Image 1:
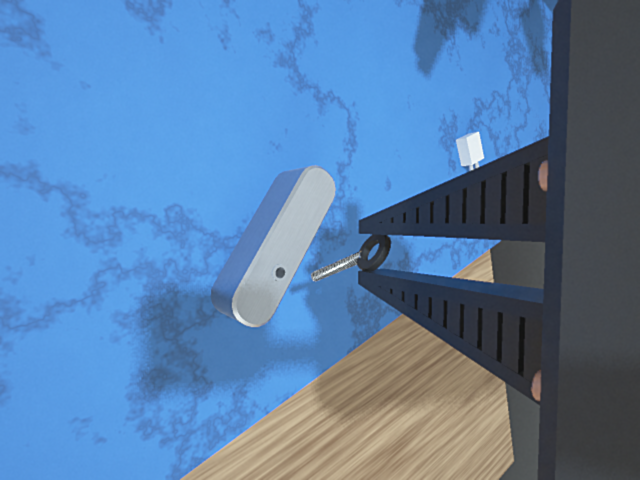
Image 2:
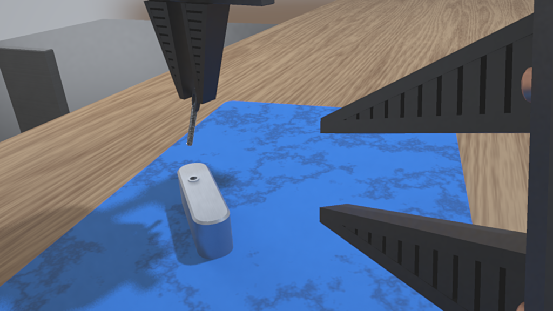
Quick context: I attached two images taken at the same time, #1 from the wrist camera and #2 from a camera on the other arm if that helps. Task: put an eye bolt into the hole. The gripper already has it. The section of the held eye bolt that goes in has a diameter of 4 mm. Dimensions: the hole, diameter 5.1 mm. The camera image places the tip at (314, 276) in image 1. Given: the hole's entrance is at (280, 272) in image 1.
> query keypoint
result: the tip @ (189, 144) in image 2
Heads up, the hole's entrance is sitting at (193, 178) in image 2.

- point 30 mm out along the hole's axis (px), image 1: (319, 281)
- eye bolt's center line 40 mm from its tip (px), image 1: (384, 246)
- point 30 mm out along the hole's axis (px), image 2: (187, 138)
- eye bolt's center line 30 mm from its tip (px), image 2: (195, 106)
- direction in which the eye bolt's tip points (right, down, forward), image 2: [-0.24, 0.76, 0.61]
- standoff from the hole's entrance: 25.9 mm
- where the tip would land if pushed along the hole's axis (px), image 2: (194, 179)
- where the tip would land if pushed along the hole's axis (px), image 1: (281, 269)
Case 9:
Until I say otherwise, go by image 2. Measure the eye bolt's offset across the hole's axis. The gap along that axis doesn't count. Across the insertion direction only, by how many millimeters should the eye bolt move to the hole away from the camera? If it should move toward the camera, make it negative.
+1.3 mm
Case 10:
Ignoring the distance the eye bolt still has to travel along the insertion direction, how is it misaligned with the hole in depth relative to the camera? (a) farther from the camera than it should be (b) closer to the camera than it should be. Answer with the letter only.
b
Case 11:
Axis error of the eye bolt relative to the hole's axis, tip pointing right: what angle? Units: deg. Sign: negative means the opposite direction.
-12.4
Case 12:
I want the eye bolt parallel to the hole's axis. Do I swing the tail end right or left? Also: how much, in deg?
left, 12.4°
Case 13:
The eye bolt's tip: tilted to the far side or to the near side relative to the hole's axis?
far side
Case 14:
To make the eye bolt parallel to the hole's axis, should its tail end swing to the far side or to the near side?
far side
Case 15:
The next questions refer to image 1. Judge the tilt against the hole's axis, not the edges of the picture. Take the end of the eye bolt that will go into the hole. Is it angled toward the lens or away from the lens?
Away from the lens
